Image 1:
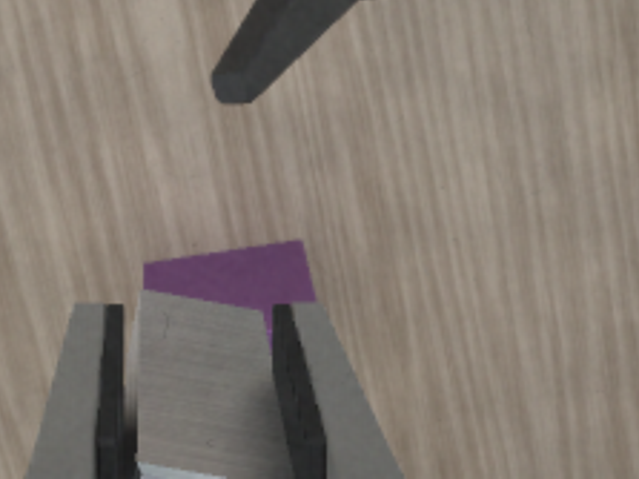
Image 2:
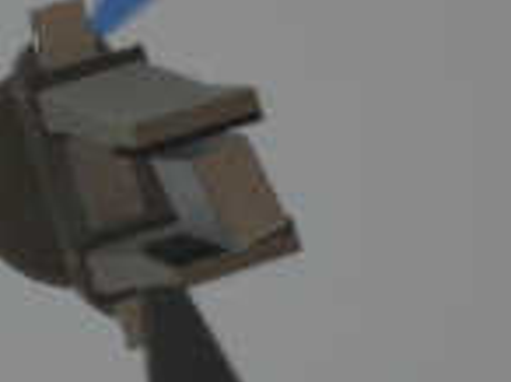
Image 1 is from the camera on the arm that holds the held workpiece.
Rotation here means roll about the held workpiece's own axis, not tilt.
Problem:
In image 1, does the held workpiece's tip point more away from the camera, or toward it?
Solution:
away
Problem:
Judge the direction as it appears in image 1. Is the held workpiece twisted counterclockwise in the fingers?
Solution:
no
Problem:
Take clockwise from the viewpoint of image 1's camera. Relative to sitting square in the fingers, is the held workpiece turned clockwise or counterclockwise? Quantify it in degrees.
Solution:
clockwise, 10.4°
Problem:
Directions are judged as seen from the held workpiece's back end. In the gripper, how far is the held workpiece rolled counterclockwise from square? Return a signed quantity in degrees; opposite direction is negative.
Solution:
-10.4
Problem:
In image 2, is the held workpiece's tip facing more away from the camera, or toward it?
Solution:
toward
